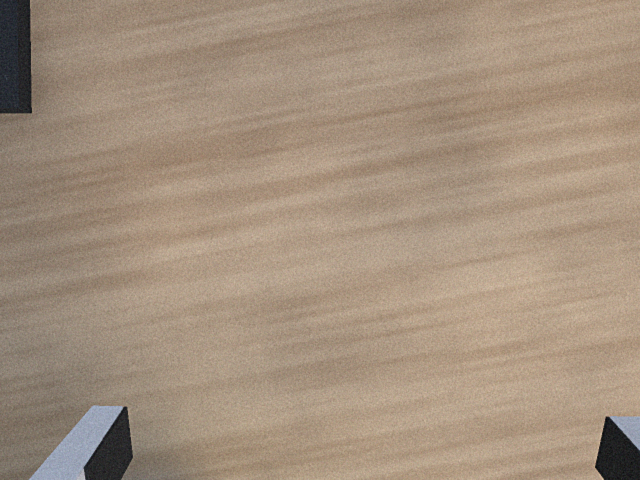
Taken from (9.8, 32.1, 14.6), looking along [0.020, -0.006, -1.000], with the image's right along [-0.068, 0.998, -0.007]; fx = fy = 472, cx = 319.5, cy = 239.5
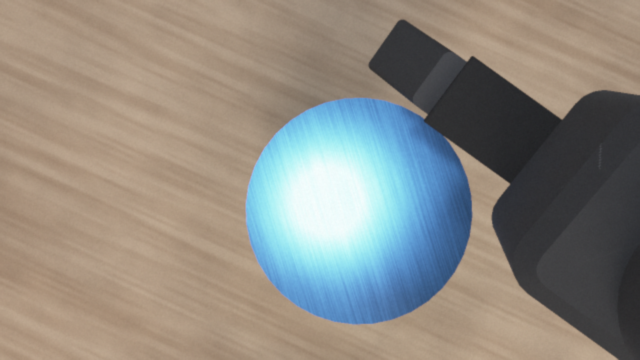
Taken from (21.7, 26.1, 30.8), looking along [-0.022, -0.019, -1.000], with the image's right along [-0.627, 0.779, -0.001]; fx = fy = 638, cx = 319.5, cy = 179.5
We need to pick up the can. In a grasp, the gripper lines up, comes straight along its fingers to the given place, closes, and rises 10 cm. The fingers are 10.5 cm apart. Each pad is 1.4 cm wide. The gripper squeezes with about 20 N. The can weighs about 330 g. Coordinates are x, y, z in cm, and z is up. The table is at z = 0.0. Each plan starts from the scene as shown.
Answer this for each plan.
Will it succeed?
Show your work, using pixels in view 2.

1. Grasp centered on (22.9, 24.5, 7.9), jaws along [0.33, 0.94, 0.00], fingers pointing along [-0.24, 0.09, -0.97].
Open fingertips: (186, 71) and (340, 321)
Their height above the table: 7.9 cm
Way in: clear.
The fingers overlap it by 4.3 cm from their tips.
They meet a corner or a slope.
That's too steep for friction to hold.
Answer: No.

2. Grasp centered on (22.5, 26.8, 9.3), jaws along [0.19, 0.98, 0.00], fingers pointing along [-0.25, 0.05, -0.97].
Open fingertips: (219, 111) and (421, 350)
Their height above the table: 9.3 cm
Way in: clear.
The fingers overlap it by 3.2 cm from their tips.
Width at the pads: 6.3 cm
Once gripped, the pads press on it about 10° from head-on.
Weight: about 330 g
Center of mass: (349, 207)
The pads can hold that.
Answer: Yes.

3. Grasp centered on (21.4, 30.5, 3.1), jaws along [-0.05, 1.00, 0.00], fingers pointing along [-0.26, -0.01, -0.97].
Open fingertips: (305, 185) and (502, 328)
Their height above the table: 3.1 cm
Way in: a finger hits the can at (251, 242).
Answer: No.
